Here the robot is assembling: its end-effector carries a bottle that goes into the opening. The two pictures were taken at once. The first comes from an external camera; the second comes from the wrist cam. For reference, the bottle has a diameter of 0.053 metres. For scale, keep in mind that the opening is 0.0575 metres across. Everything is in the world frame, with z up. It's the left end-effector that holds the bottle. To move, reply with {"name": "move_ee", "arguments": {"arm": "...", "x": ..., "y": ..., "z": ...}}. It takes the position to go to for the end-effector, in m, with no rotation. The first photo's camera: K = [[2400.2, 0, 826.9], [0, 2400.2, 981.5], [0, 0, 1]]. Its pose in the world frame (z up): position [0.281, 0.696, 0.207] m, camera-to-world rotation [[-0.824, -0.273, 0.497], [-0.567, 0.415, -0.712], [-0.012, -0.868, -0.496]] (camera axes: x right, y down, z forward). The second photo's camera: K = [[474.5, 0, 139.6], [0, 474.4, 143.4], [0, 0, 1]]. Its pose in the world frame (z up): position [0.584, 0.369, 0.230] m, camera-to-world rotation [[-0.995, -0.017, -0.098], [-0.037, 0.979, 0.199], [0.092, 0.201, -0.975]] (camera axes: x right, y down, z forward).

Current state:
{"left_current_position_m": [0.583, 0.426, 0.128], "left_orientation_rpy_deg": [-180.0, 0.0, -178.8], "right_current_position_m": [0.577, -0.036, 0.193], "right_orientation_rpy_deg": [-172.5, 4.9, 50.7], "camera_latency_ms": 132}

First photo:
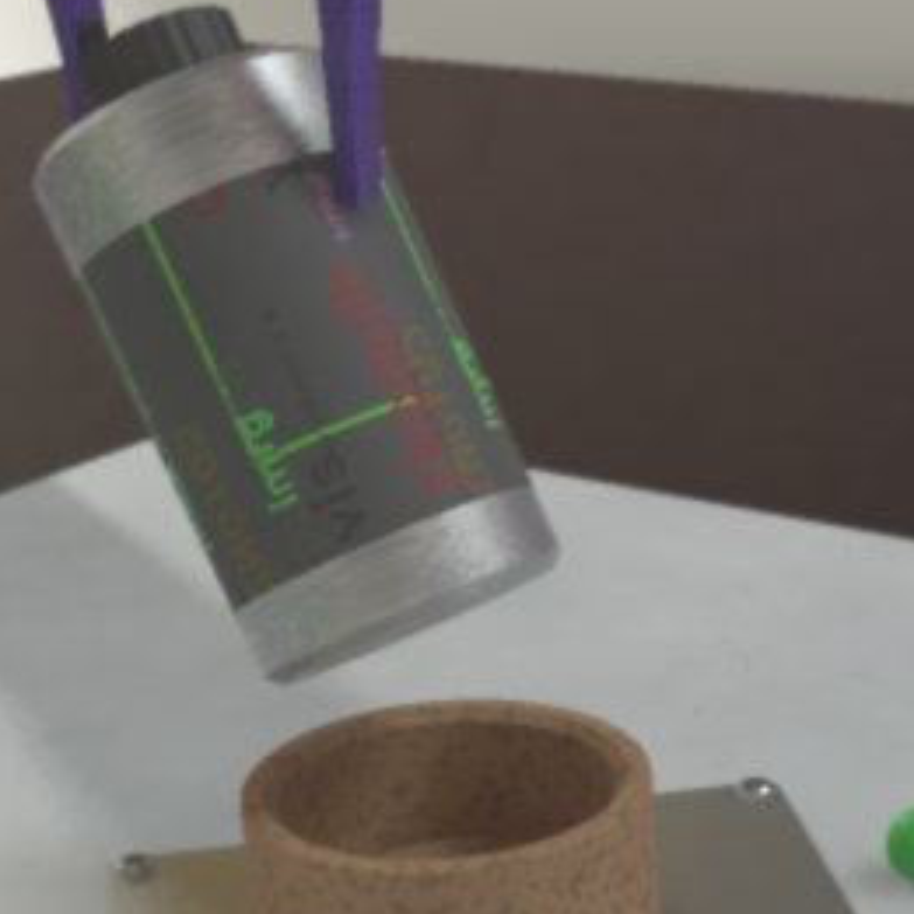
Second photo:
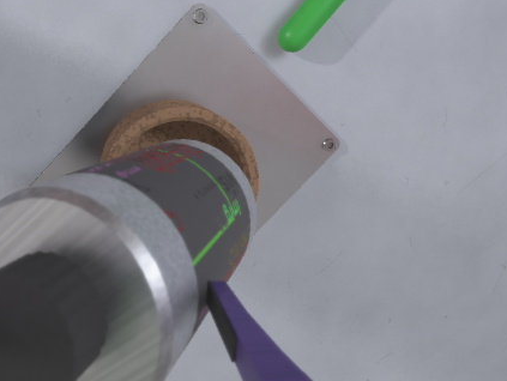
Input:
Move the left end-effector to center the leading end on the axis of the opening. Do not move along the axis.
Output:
{"name": "move_ee", "arguments": {"arm": "left", "x": 0.580, "y": 0.426, "z": 0.128}}
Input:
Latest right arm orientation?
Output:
[-172.5, 4.9, 50.7]
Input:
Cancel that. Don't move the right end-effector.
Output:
{"name": "move_ee", "arguments": {"arm": "right", "x": 0.577, "y": -0.036, "z": 0.193}}
